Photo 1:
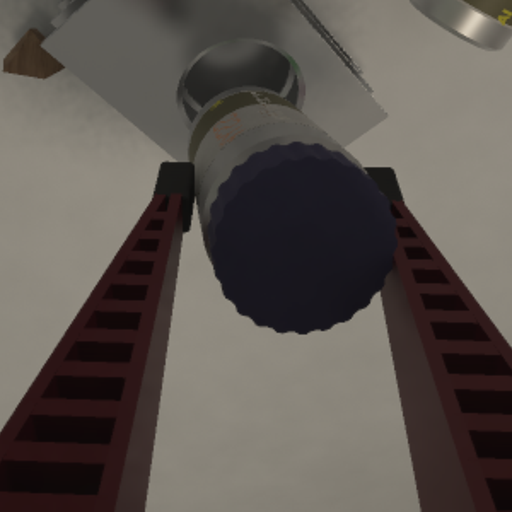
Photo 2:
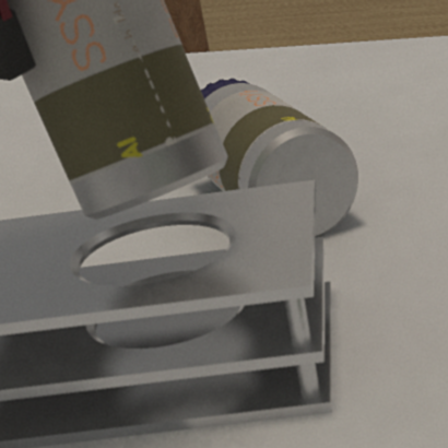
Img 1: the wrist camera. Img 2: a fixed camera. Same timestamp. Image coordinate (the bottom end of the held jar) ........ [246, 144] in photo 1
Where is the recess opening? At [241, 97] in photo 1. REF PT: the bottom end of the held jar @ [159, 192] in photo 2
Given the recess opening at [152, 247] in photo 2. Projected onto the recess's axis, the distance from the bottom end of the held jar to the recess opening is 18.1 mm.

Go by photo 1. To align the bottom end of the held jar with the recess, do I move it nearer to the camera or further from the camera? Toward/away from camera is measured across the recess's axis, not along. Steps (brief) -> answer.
Photo 1: leading end at [246, 144], recess at [241, 97]
Photo 2: leading end at [159, 192], recess at [152, 247]
Let g be the gap along the axis, d the offset away from photo 1's camera, and s the offset to the right in photo 1
s ≈ -1.4 mm
In photo 1 it looks 16.5 mm out along the axis: 0.52 g + 0.85 d + 0.01 s = 16.5
In photo 2 it looks 14.0 mm out along the axis: 0.92 g - 0.27 d + 0.28 s = 14.0
Solving: g = 18.1 mm, d = 8.4 mm
Answer: nearer

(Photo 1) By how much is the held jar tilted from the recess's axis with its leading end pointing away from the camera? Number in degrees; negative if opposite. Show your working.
If it were straight, the held jar would be seen about 36° from end-on
It's seen about 17° from end-on
Its tail end leans 36 - 17 = 19° nearer to the camera, so its leading end points further from the camera
Answer: 19

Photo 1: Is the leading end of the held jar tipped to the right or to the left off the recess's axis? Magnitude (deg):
6° left

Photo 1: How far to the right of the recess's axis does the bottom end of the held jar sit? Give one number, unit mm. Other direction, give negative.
-1.4

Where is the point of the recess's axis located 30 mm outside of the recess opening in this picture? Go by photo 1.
[251, 144]

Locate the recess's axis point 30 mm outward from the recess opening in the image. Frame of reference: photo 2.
[129, 147]

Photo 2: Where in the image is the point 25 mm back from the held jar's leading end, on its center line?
[122, 105]

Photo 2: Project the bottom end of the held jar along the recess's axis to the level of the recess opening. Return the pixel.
[173, 252]

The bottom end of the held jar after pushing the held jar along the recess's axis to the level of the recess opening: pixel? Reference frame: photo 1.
[241, 116]

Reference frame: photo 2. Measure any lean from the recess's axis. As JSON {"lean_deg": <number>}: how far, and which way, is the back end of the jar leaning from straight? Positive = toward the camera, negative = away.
{"lean_deg": -18}

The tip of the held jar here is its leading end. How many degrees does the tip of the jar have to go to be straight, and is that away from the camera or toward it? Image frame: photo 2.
18°, away from the camera

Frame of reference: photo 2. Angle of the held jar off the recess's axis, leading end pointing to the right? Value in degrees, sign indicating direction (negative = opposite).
10

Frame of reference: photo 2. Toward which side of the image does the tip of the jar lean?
Right

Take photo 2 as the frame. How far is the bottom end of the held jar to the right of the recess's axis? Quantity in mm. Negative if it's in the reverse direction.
5.1

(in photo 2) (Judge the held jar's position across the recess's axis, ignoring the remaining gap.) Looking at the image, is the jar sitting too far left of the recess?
No
